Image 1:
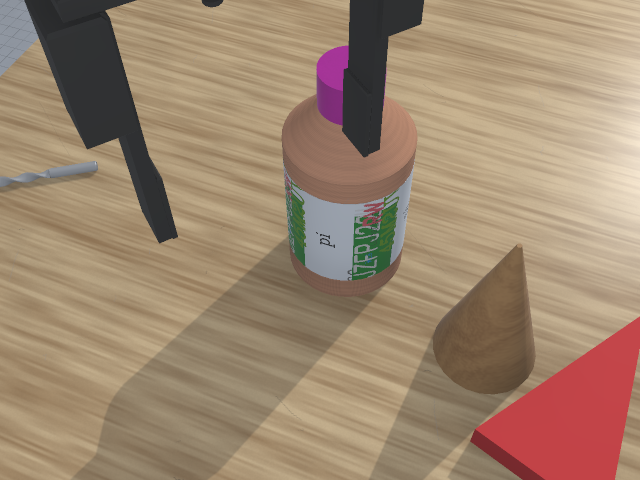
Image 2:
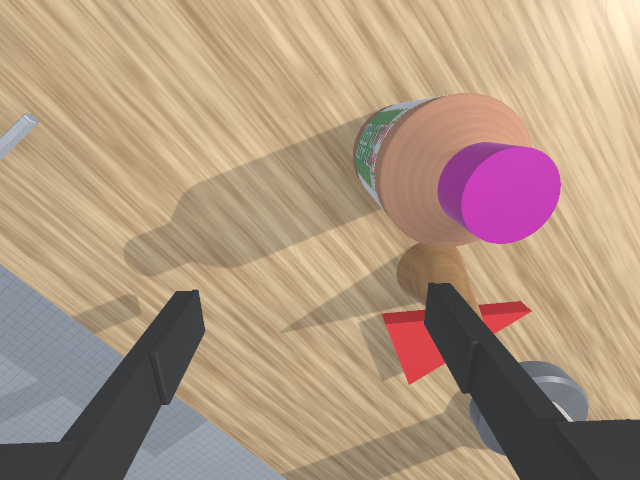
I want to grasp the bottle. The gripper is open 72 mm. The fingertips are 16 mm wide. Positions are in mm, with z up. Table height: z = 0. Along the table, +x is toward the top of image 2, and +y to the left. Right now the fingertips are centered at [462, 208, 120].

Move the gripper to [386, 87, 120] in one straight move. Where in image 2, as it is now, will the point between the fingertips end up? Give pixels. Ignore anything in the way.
[606, 461]

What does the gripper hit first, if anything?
Nothing
